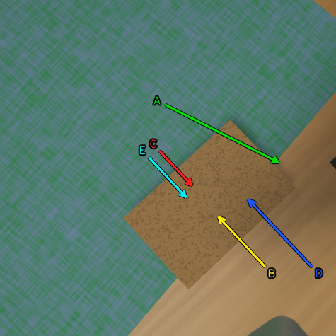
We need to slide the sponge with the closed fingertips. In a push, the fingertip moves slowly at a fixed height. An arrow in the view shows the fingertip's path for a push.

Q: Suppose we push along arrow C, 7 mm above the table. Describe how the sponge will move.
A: It slides along with almost no turn.
